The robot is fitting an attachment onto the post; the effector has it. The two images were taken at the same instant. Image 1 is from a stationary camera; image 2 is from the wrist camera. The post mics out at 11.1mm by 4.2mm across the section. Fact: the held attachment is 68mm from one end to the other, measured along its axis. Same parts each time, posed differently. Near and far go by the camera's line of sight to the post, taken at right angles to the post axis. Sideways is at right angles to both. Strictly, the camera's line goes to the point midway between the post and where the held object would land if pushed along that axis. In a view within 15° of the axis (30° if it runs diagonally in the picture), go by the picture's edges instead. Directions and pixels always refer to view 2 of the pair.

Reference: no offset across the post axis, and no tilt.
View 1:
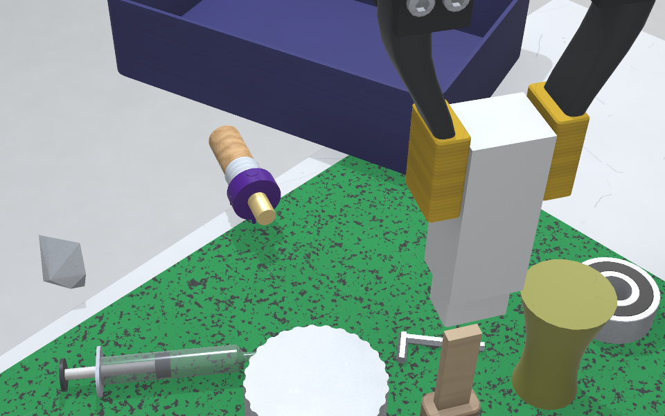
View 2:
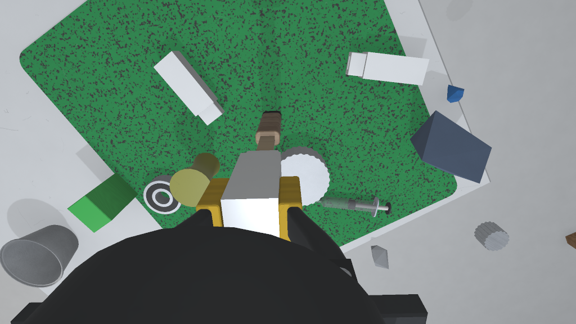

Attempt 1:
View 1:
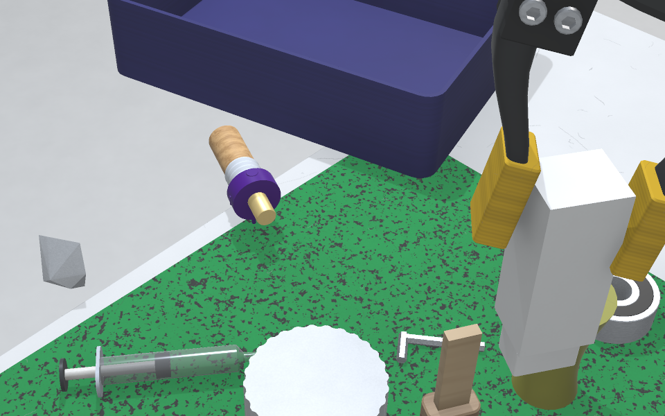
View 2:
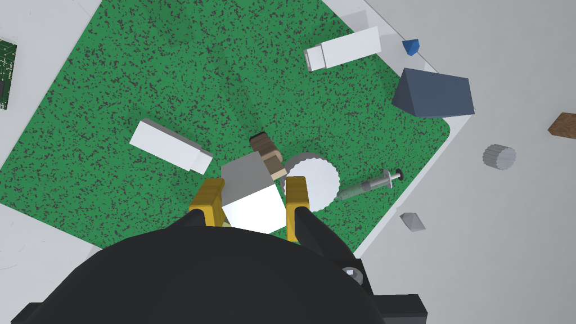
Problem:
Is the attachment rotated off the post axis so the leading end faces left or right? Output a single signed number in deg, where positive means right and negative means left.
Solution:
-0.7
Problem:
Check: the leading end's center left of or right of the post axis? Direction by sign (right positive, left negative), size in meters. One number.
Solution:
-0.018
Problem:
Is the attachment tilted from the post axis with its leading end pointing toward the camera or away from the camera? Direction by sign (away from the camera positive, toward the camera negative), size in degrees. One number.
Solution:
-0.3
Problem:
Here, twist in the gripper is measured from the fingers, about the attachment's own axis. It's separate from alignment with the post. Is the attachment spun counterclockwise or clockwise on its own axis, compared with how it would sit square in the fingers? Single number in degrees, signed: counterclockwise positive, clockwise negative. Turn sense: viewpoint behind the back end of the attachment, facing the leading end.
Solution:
19.0
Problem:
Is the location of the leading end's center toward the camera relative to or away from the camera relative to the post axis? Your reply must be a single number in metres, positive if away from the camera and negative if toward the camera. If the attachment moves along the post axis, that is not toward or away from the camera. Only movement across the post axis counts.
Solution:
-0.014
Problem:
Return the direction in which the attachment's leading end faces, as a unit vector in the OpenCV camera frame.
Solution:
[-0.21, -0.29, 0.93]

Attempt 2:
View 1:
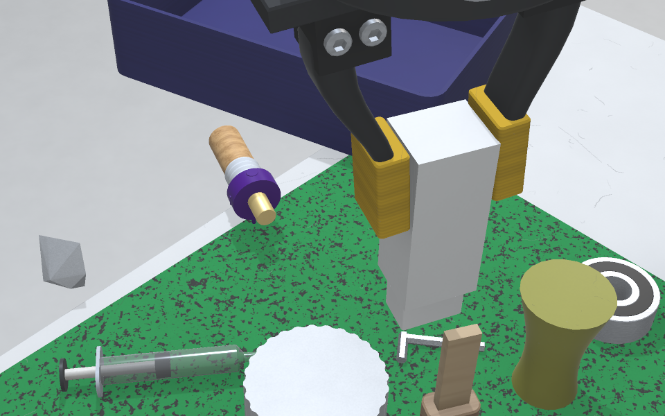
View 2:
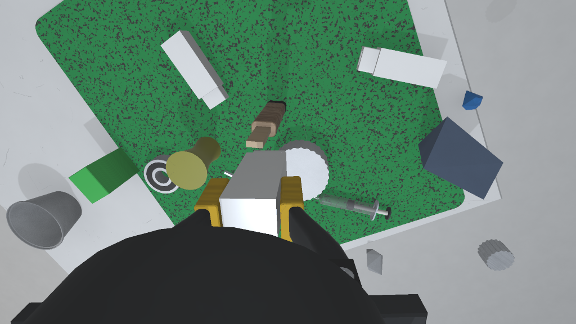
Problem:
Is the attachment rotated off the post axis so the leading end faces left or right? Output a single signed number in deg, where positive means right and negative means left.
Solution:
-0.6
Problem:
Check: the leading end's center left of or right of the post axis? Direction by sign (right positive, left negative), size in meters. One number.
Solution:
0.013
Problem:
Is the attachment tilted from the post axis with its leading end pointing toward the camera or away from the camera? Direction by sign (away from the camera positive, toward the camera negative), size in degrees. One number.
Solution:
2.1
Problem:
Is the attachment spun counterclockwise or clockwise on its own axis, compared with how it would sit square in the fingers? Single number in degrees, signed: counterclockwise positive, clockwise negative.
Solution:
-0.1
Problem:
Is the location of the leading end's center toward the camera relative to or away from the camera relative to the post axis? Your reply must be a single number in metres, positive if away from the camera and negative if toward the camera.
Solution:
0.001
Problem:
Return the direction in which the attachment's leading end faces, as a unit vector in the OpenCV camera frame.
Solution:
[0.07, -0.38, 0.92]

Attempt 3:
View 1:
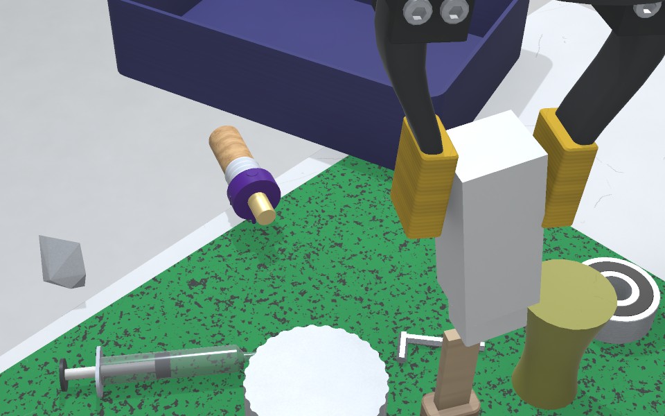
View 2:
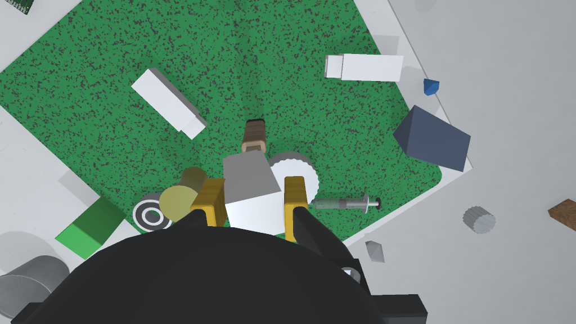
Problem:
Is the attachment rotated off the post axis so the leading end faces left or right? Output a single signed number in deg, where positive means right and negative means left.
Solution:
-7.7
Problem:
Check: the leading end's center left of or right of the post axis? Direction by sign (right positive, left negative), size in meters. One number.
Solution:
-0.005
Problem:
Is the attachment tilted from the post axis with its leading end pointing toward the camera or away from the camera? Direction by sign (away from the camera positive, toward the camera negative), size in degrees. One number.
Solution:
2.0
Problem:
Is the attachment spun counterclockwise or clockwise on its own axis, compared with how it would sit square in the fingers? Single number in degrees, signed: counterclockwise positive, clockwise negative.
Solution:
6.8
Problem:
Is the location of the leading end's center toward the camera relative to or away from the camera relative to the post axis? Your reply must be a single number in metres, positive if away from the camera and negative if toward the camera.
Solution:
-0.005
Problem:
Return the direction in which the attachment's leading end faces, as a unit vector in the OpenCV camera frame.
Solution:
[-0.21, -0.35, 0.91]

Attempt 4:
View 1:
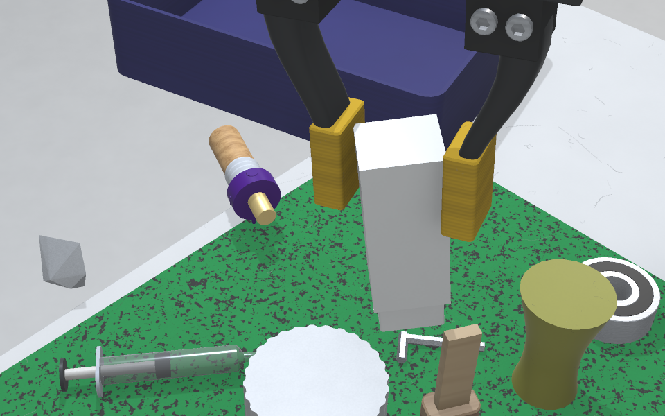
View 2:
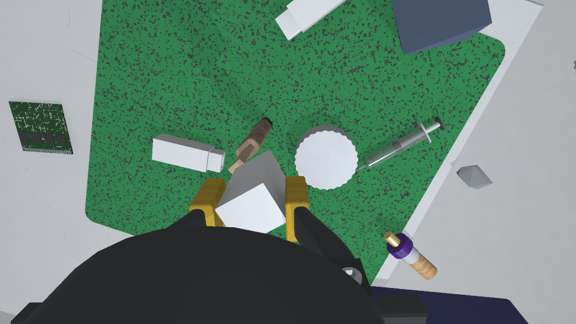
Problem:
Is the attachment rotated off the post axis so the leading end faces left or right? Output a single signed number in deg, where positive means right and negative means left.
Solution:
-2.8
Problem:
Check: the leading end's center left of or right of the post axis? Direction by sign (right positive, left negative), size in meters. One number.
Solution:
0.014
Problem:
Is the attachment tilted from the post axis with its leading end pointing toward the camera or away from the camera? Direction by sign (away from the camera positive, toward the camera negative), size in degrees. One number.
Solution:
6.4
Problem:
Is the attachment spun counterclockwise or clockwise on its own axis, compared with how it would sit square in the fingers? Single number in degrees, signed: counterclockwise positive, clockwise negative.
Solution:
28.1
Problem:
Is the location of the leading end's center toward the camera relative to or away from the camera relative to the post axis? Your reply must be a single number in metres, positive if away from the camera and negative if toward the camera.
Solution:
-0.010
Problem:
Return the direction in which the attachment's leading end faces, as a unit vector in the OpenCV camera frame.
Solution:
[-0.01, -0.29, 0.96]
